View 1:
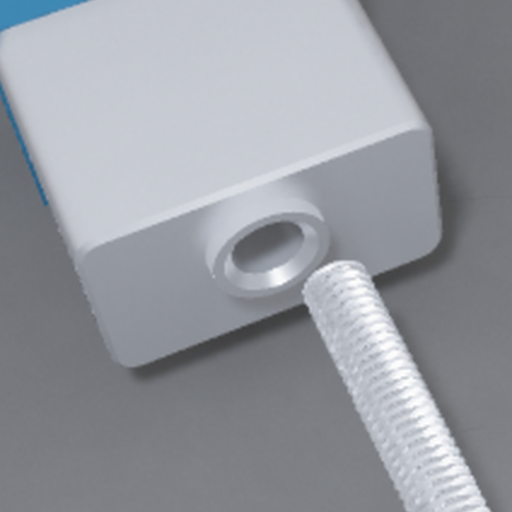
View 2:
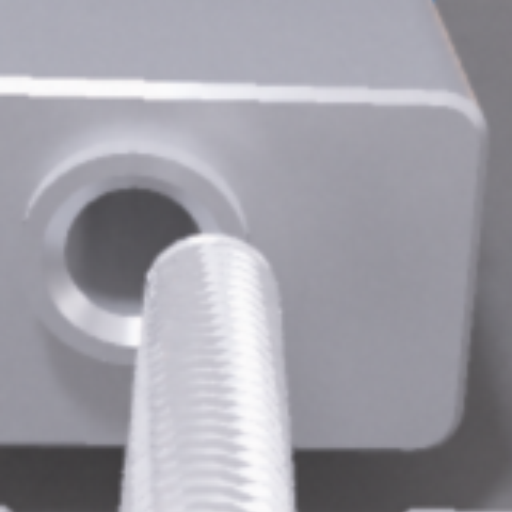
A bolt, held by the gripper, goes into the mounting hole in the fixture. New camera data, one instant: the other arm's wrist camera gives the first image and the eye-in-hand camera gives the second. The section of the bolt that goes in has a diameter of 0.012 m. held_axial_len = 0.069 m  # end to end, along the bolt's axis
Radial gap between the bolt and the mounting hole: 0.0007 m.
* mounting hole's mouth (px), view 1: (272,255)
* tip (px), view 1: (333,282)
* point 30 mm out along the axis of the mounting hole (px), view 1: (335,387)
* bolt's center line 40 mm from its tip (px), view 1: (426,466)
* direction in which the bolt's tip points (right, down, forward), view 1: [-0.41, -0.75, 0.52]
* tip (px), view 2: (211,294)
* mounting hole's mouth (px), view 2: (134,262)
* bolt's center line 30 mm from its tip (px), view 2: (209,466)
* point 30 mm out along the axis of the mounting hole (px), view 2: (115,414)
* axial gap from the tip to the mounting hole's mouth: 1.14 cm
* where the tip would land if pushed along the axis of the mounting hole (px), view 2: (212,244)
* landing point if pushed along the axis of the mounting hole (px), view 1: (309,234)
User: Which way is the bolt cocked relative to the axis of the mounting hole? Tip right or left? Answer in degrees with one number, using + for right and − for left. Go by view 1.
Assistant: 0
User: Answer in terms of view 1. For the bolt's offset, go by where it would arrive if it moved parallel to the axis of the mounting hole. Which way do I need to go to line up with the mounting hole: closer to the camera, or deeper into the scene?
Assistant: Deeper into the scene.
